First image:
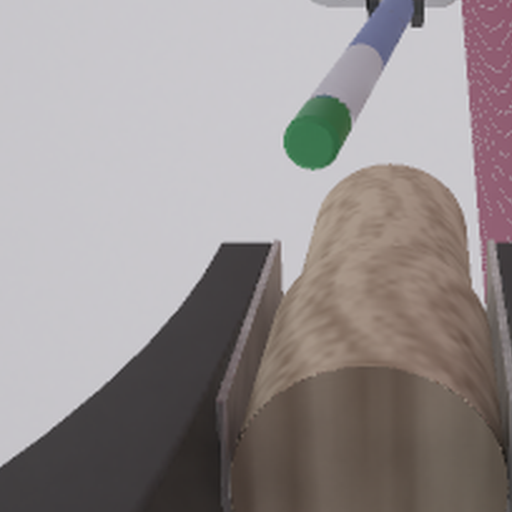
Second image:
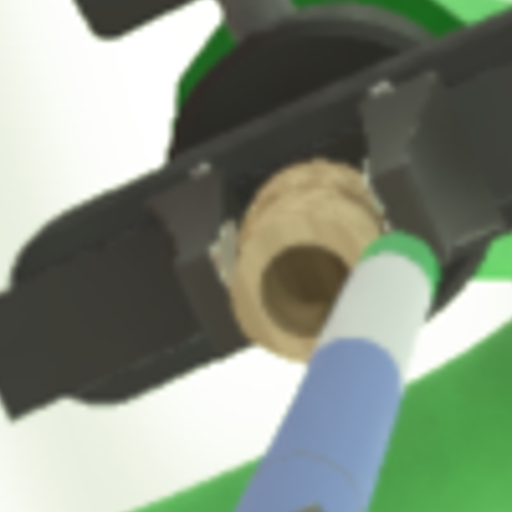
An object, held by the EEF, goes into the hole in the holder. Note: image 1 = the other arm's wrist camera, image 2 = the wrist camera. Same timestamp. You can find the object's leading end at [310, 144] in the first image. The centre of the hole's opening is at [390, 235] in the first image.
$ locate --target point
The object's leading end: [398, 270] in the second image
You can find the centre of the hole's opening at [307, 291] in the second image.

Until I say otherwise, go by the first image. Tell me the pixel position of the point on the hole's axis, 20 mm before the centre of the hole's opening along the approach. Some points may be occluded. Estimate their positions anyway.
[395, 180]
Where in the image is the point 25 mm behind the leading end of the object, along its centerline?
[337, 101]
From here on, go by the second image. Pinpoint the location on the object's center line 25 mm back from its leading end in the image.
[379, 318]
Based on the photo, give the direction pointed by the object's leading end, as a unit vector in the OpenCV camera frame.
[0.15, -0.39, 0.91]
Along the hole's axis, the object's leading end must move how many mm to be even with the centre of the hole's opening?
30.2 mm
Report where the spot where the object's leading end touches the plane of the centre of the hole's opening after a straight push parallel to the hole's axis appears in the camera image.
[398, 233]
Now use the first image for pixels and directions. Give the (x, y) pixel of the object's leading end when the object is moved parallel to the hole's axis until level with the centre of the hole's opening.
[283, 220]
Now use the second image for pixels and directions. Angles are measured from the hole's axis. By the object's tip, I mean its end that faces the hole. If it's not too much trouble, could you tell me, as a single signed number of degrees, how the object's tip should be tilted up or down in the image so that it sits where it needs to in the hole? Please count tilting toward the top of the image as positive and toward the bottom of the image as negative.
-3°
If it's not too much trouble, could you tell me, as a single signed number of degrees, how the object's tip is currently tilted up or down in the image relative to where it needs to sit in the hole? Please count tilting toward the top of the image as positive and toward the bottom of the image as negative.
+3°
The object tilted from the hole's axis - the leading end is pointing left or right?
right
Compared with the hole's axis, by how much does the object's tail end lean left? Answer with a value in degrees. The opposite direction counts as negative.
5
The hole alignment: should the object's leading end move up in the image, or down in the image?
down
